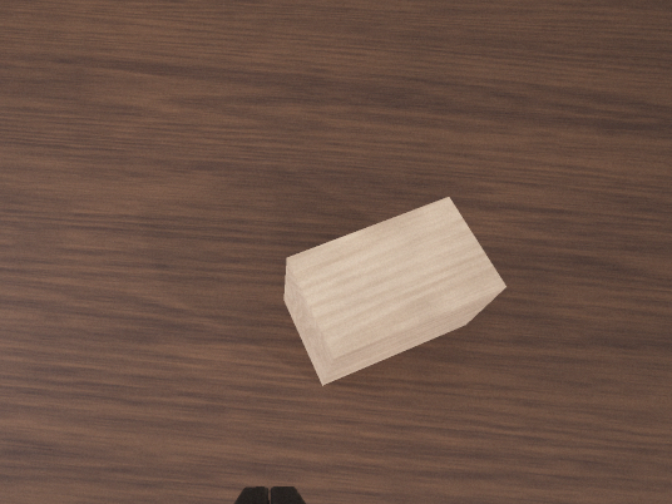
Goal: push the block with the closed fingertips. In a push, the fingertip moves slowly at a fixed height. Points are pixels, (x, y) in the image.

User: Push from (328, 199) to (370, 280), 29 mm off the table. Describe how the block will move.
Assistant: It slides along with almost no turn.
